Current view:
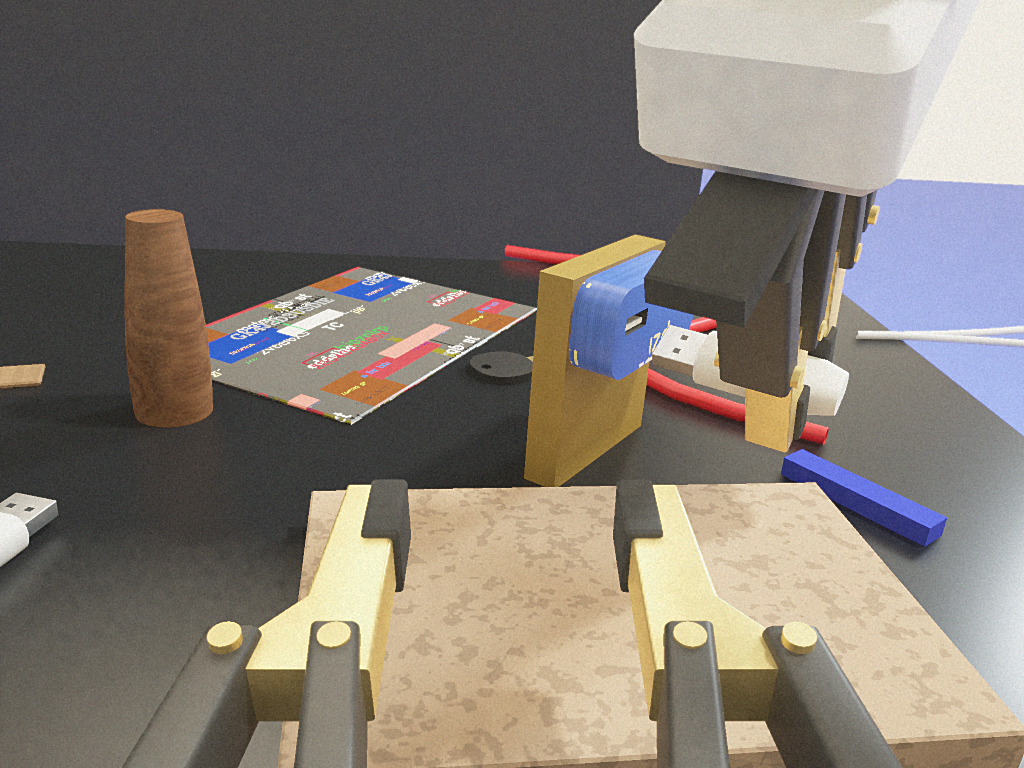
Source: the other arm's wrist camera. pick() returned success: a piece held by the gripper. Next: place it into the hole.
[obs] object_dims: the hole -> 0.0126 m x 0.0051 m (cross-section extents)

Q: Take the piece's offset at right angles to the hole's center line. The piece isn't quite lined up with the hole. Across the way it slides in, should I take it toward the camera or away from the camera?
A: toward
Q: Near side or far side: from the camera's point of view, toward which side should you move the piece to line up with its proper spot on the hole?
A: Near side
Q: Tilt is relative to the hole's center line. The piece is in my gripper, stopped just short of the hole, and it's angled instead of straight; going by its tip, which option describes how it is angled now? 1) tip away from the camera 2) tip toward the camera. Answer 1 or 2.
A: 2
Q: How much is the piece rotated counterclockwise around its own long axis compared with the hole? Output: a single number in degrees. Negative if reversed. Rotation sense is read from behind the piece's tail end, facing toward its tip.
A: 25
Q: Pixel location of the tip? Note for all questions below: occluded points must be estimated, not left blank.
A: (660, 344)
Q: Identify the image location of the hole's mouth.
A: (636, 321)
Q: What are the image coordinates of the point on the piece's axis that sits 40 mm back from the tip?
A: (809, 385)
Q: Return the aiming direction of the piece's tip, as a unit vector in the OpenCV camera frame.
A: [-0.86, -0.27, 0.43]
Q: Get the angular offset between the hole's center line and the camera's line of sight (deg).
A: 66 deg
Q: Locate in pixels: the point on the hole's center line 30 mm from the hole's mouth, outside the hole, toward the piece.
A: (741, 350)
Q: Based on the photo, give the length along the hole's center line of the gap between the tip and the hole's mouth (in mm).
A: 7.9 mm
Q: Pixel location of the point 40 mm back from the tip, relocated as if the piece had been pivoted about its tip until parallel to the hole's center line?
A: (806, 386)
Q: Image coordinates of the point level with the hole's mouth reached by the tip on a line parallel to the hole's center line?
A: (634, 337)
